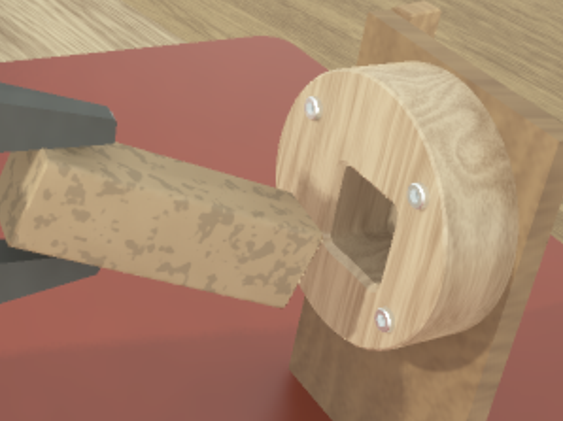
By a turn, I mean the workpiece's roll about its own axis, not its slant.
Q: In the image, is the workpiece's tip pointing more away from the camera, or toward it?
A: away
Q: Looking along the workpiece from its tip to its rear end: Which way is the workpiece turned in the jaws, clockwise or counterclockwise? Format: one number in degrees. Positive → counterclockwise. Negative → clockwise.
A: -2
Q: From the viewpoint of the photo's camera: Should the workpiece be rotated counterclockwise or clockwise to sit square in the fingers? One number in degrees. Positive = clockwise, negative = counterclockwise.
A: 2
